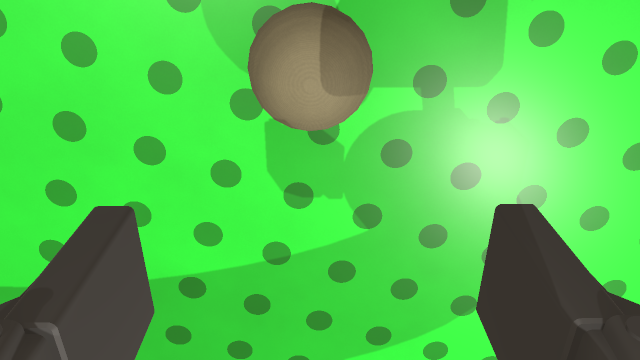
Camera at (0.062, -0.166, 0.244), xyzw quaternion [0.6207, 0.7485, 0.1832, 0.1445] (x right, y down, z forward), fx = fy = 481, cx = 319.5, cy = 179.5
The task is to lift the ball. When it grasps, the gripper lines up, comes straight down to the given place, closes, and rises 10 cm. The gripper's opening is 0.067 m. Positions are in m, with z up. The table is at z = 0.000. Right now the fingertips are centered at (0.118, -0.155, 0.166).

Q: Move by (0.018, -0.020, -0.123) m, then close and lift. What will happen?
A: A finger hits the ball on the way in.

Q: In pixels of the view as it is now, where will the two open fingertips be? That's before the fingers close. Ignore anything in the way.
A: (185, 118) and (338, 118)

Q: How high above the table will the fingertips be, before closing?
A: 0.044 m
